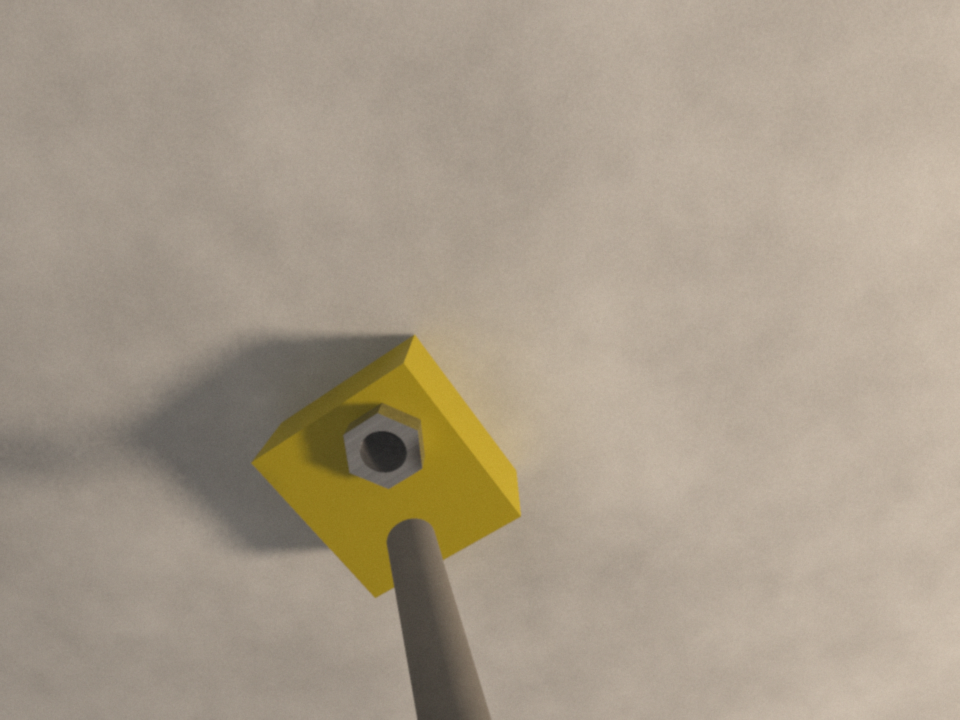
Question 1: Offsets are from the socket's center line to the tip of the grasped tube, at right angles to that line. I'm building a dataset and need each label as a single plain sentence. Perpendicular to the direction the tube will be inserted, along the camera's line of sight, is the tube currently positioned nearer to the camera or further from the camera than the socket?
It is positioned further from the camera.
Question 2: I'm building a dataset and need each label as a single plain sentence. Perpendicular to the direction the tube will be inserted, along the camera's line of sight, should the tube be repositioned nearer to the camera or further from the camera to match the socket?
It should be repositioned nearer to the camera.
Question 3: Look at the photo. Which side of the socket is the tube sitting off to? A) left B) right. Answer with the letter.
B
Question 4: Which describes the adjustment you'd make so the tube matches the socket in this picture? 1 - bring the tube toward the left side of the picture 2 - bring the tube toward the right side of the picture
1
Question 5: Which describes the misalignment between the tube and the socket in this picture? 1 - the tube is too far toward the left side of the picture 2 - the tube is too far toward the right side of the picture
2
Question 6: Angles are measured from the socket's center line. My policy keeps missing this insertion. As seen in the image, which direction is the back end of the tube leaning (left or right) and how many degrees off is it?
Right, 15 degrees
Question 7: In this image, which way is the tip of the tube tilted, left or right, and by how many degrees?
Left, 15 degrees
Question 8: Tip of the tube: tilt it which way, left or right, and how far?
15° to the right
